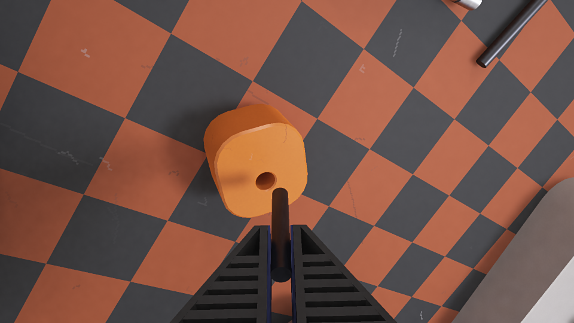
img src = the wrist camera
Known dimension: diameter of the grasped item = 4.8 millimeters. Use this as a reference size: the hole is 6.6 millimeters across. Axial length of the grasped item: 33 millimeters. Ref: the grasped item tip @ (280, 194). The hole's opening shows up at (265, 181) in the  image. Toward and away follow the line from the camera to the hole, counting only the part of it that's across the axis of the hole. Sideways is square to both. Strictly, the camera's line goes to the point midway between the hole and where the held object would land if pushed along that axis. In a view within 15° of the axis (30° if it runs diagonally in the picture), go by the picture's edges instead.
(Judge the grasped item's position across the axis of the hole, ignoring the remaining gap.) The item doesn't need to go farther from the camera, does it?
Yes, it does.
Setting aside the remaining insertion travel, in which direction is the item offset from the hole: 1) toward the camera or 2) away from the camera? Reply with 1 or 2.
1
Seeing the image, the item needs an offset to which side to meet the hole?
The left
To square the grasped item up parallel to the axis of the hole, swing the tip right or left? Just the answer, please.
left
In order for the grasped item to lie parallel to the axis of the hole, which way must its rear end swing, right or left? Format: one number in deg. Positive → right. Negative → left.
+18
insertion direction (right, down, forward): [-0.35, -0.45, 0.82]
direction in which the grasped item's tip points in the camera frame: [-0.02, -0.49, 0.87]
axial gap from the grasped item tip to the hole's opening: 10.5 mm
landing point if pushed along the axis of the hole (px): (268, 177)
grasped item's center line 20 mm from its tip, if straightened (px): (306, 234)
